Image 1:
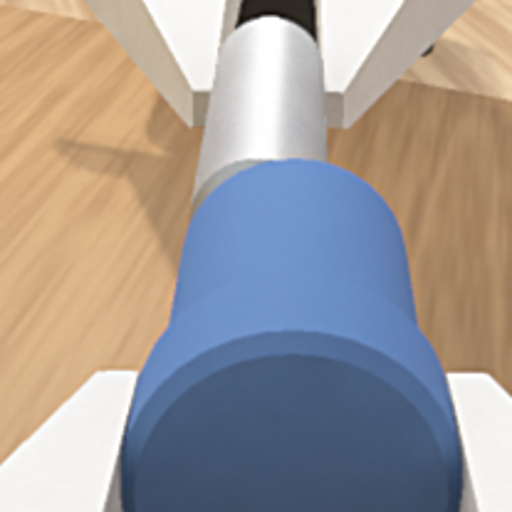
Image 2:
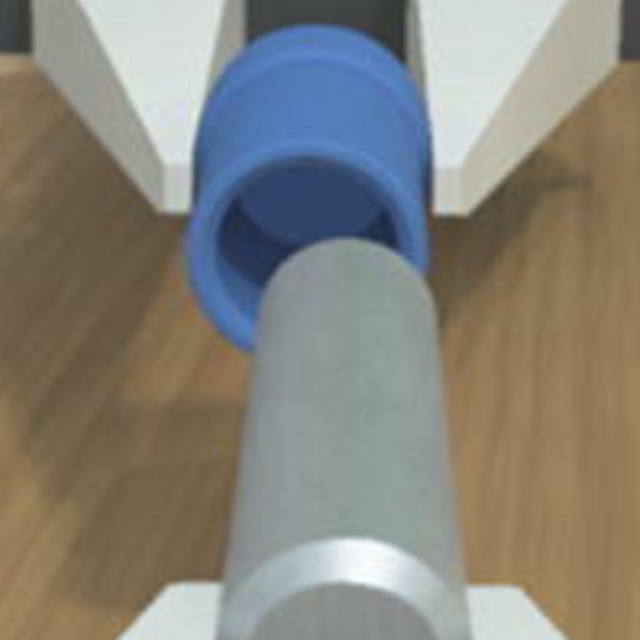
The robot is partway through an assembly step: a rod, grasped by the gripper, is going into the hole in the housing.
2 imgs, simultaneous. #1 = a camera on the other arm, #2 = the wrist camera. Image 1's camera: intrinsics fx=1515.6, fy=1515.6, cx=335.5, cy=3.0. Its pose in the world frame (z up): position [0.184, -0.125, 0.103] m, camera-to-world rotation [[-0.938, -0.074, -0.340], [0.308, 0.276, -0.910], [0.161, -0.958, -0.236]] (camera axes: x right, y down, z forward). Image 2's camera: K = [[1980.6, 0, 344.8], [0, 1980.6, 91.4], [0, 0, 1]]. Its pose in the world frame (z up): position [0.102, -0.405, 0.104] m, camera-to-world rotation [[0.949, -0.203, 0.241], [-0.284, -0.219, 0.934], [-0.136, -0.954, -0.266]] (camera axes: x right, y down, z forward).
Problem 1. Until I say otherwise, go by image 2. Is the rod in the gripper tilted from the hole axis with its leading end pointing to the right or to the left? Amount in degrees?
0°
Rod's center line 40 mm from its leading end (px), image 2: (344, 549)
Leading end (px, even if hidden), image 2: (346, 316)
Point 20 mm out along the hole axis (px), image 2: (300, 345)
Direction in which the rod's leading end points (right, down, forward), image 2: [0.00, -0.25, 0.97]
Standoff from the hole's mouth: 10.5 mm

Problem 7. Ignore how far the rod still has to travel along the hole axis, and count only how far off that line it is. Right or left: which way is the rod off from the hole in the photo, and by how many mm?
Right, 3.6 mm
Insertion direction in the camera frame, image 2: [0.00, -0.26, 0.97]
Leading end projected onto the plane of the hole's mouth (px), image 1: (256, 275)
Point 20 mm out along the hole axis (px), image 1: (295, 183)
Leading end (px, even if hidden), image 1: (259, 230)
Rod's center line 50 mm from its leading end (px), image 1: (269, 76)
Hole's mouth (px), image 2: (306, 257)
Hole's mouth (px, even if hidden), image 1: (294, 262)
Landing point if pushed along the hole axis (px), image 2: (347, 272)

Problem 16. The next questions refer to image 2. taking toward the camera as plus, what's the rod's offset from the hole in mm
-1.2 mm

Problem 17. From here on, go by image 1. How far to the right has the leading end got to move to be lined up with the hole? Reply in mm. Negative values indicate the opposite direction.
3.5

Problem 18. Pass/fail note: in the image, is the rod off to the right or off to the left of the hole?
Off to the left
